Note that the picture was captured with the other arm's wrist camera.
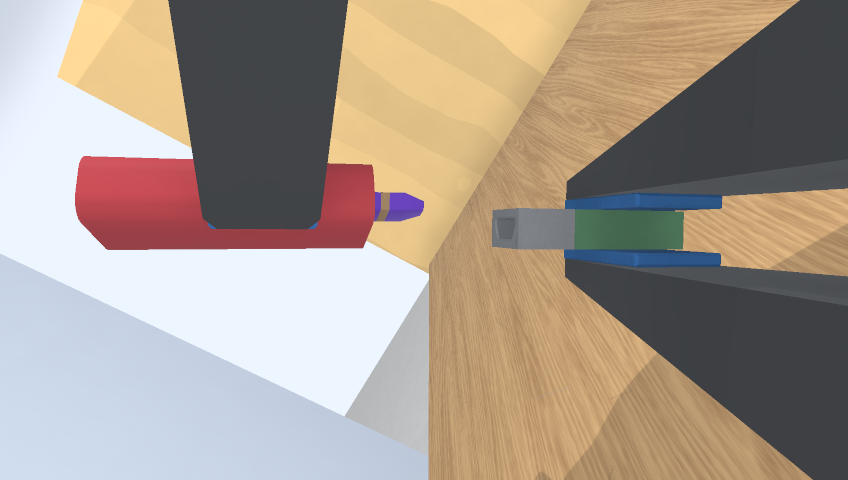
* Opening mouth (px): [504, 228]
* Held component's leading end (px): [421, 209]
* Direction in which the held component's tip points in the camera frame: [0.97, 0.00, 0.24]
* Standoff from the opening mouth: 16.7 mm
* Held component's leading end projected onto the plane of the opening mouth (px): [503, 210]
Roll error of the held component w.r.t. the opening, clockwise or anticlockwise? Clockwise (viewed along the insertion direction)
Anticlockwise
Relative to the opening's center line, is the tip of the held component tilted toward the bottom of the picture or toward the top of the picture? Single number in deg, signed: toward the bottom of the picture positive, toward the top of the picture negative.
0
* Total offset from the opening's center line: 3.5 mm
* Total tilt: 1°
